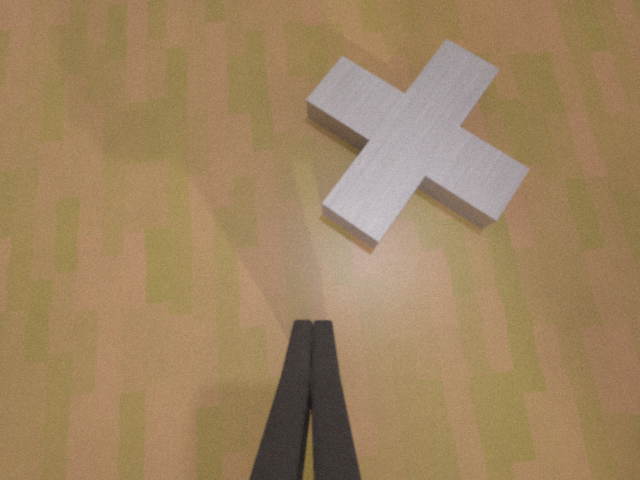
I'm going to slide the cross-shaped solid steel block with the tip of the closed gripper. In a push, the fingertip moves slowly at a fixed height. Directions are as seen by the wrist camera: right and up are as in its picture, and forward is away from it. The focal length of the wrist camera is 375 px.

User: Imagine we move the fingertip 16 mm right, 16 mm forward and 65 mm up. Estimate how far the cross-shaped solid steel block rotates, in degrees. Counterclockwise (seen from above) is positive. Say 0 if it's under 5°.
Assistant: -14

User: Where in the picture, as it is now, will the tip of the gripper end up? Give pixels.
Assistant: (352, 174)

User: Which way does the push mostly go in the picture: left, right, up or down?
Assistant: up

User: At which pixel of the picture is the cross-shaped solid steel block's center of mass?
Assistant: (411, 141)

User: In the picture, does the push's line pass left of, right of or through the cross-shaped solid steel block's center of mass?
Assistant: Left of it
